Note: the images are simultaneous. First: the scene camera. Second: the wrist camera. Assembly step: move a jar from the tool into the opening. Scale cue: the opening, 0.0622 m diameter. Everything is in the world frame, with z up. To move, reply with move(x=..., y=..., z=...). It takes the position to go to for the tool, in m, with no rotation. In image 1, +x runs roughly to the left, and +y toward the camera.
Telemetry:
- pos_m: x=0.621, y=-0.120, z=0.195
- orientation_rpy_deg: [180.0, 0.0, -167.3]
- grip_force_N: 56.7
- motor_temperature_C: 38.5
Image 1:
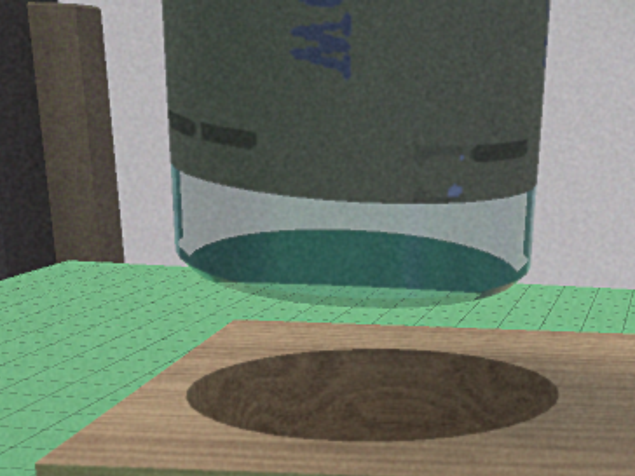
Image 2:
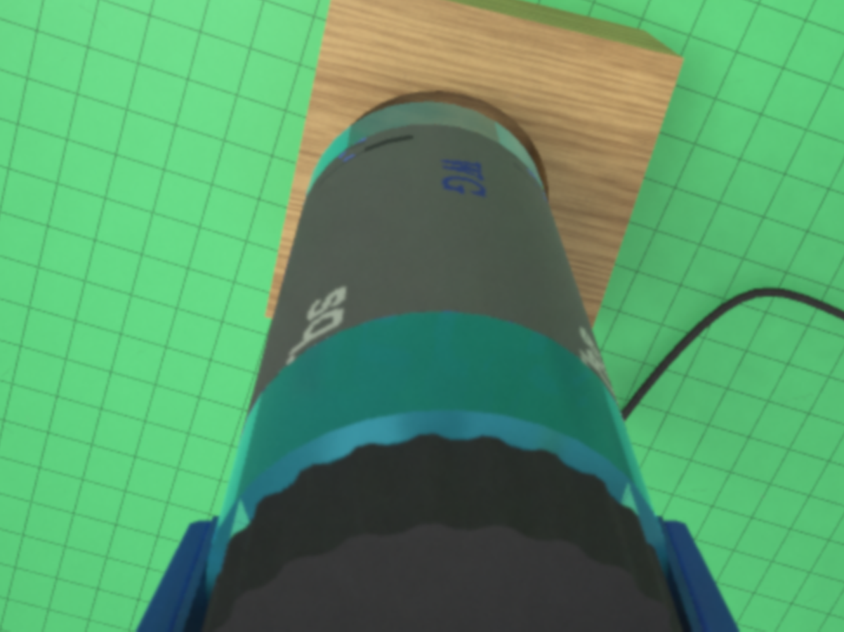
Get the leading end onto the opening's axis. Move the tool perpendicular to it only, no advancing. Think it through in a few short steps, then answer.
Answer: Now at x=0.621, y=-0.120, z=0.195
Move by x=-0.004, y=0.005, z=0.000
x: 0.621 - 0.004 = 0.617
y: -0.120 + 0.005 = -0.115
z: 0.195 + 0.000 = 0.195
So: move(x=0.617, y=-0.115, z=0.195)
